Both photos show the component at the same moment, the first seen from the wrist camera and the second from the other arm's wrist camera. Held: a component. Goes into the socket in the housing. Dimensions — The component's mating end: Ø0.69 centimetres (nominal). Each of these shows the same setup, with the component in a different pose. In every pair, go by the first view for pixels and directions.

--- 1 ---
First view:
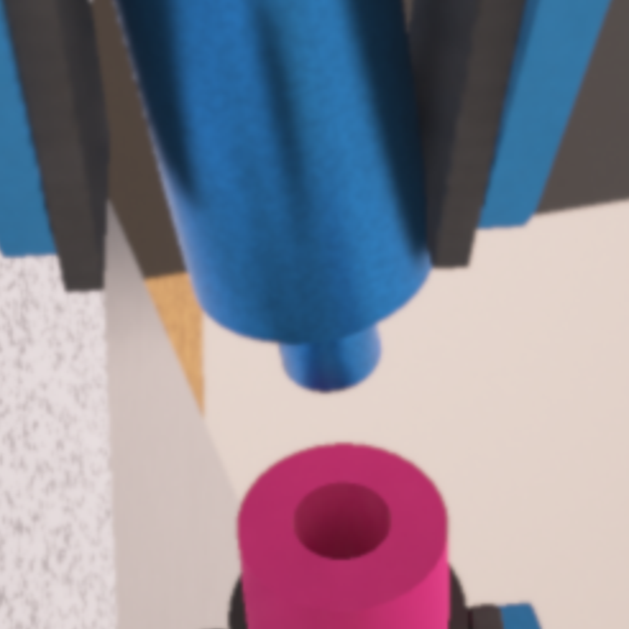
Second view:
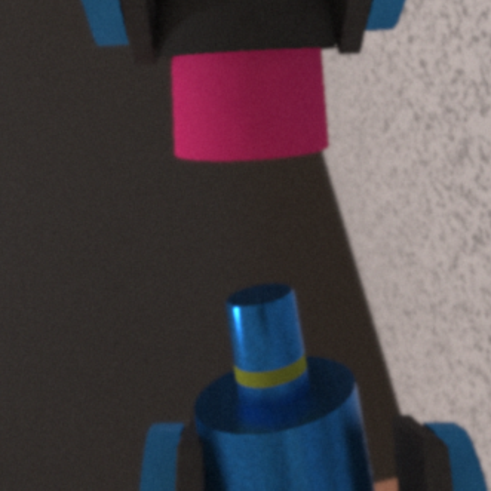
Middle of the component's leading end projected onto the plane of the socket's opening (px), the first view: (340, 506)
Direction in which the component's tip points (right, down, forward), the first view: [0.16, 0.84, 0.51]
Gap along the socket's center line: 14.1 mm

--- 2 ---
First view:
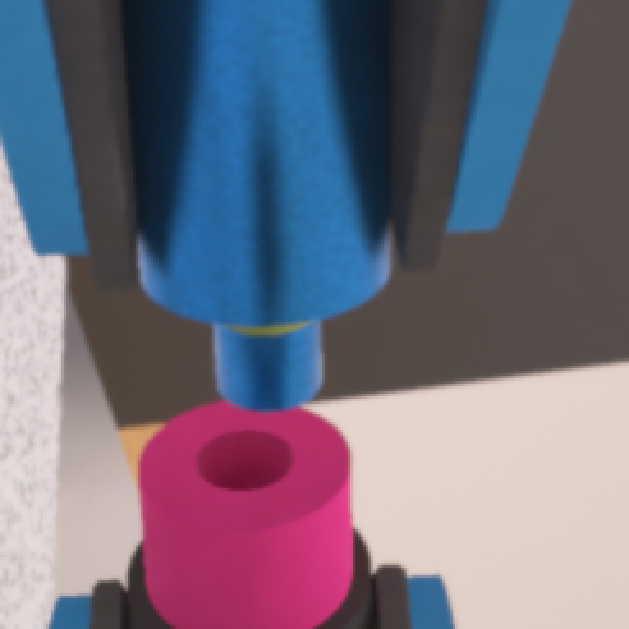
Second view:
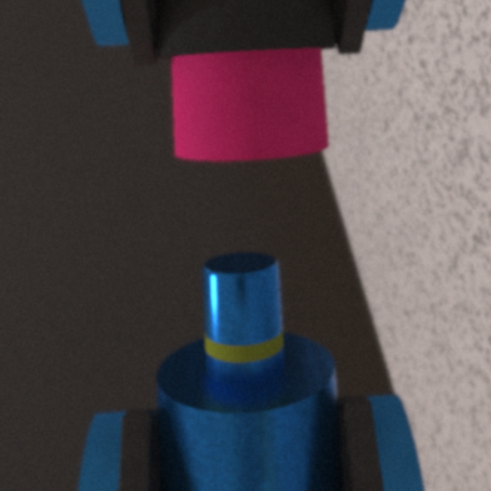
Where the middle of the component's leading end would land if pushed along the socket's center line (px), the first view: (273, 501)
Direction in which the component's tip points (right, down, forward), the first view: [0.02, 0.95, 0.32]
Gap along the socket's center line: 9.3 mm

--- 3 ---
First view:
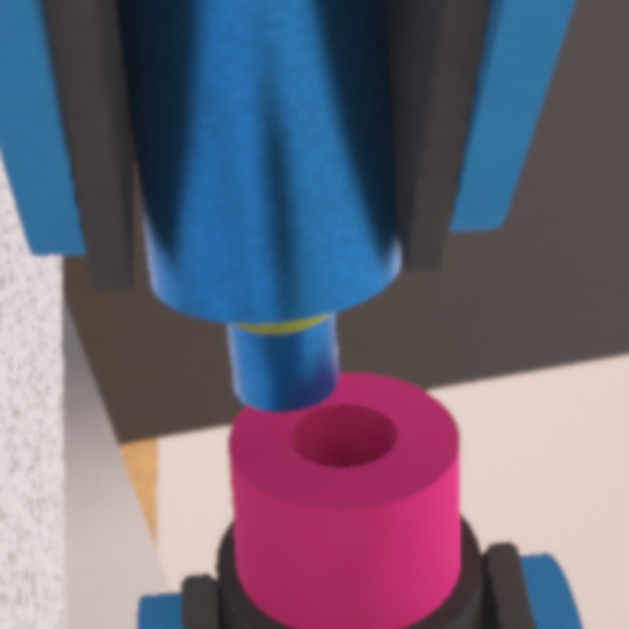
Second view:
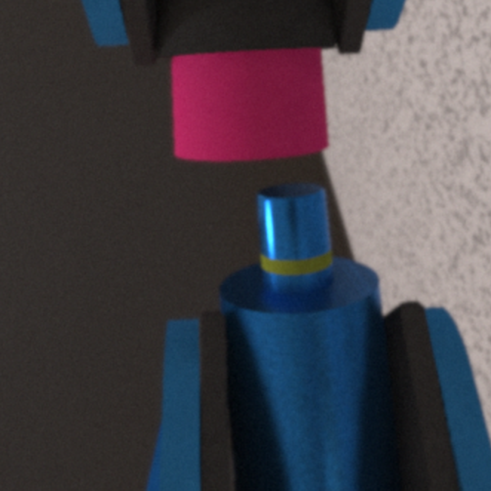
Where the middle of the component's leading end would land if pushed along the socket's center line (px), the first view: (290, 440)
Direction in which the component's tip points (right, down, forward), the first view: [0.08, 0.95, 0.30]
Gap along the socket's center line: 4.2 mm

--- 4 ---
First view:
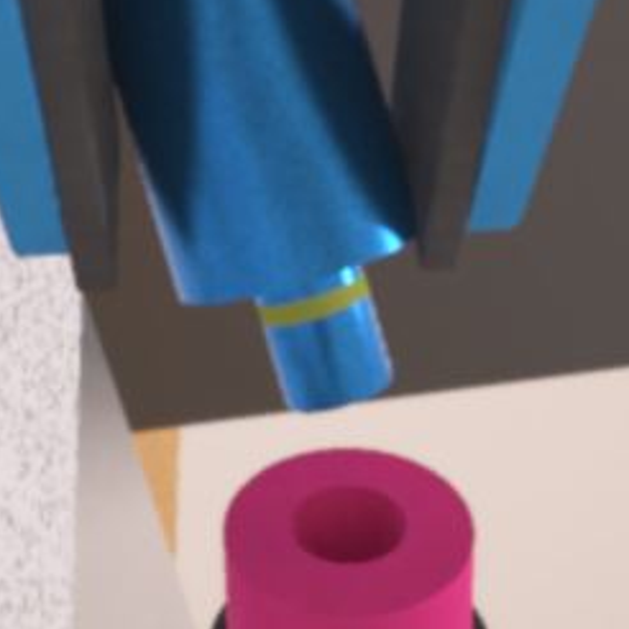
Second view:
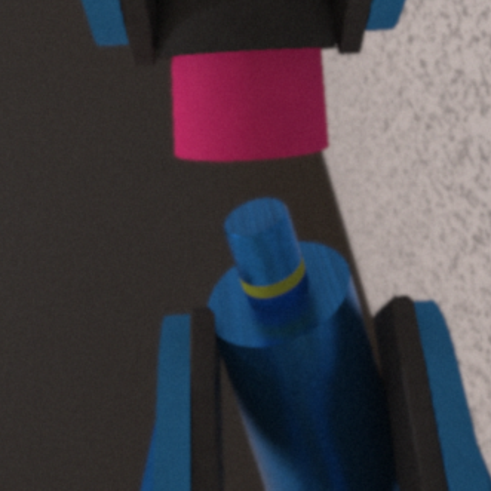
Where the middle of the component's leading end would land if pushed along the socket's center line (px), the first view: (341, 488)
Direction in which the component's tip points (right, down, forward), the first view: [0.28, 0.96, 0.04]
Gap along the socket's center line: 7.2 mm

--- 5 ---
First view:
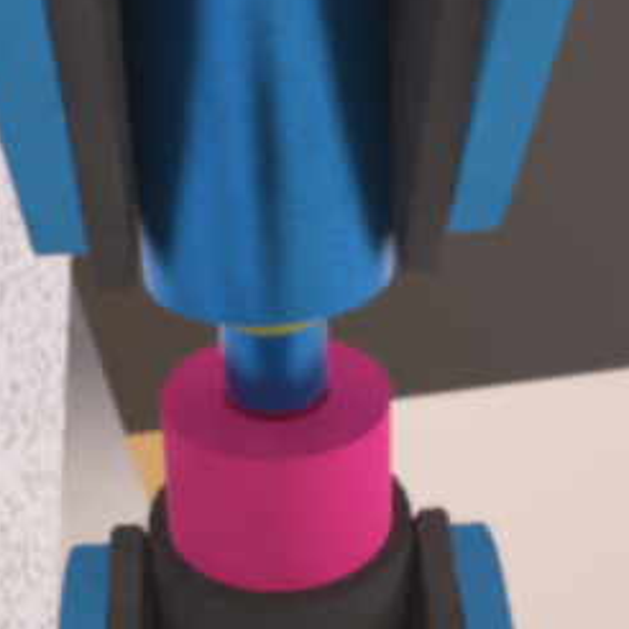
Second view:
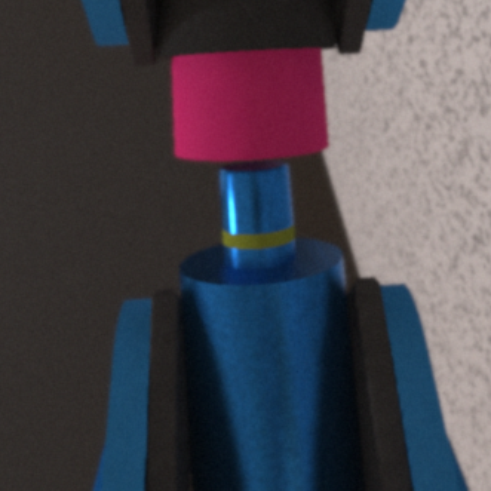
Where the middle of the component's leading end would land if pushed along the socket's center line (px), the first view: (277, 402)
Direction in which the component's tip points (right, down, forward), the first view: [0.05, 0.94, 0.33]
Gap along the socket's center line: 1.4 mm
